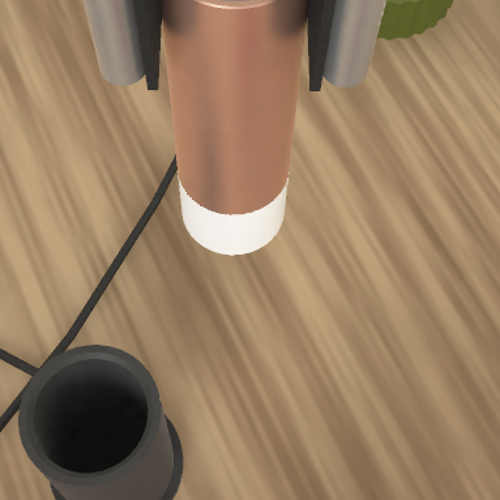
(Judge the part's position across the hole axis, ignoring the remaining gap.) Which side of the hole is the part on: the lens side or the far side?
the far side
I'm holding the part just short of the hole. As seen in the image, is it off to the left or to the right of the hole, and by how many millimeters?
To the right, 31.6 mm
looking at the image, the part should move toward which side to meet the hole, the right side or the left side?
the left side
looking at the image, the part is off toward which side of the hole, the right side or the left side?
the right side
